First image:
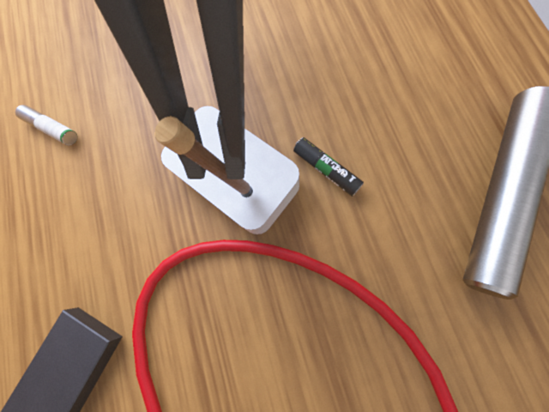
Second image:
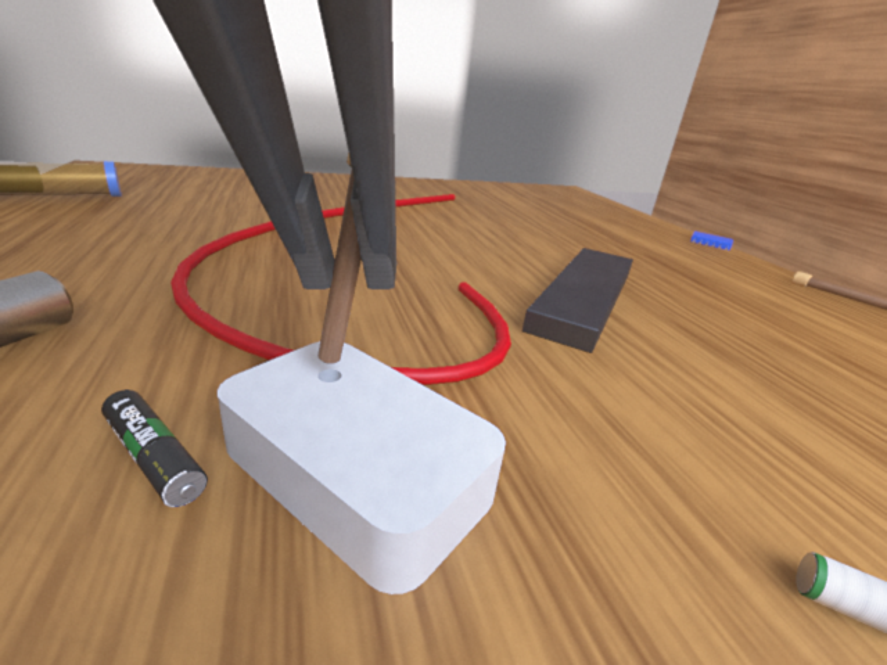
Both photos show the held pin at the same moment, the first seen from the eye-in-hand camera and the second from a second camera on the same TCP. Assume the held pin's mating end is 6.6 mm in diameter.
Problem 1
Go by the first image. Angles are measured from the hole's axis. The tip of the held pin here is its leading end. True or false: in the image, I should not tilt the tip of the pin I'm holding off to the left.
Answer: False

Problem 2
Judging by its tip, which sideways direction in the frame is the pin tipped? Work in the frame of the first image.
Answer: Right

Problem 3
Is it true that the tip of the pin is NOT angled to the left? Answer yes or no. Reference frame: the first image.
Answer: yes
